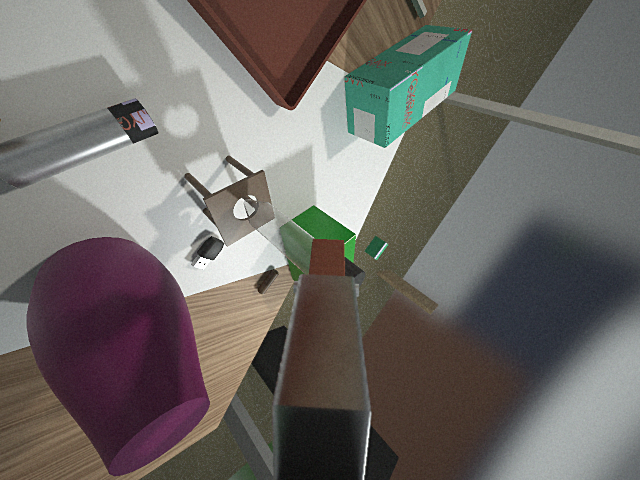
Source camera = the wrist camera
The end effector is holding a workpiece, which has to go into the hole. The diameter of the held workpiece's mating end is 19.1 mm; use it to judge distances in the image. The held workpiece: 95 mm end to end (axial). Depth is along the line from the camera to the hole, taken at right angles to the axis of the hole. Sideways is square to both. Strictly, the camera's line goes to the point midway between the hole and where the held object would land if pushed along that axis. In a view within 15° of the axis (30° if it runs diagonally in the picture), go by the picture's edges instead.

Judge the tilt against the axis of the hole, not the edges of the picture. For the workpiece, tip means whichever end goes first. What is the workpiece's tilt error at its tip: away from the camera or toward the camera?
The tip is off by 3° toward the camera.
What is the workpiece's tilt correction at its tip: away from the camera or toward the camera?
The tip needs 3° away from the camera.
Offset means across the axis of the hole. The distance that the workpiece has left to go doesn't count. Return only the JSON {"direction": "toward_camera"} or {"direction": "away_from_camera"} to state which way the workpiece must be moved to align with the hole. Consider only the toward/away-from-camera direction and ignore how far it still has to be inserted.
{"direction": "away_from_camera"}
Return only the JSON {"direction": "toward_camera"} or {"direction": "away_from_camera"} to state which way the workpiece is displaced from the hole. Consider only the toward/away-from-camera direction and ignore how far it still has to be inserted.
{"direction": "toward_camera"}
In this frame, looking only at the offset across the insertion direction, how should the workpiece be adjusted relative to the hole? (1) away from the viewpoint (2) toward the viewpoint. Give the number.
1
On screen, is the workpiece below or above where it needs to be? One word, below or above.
above
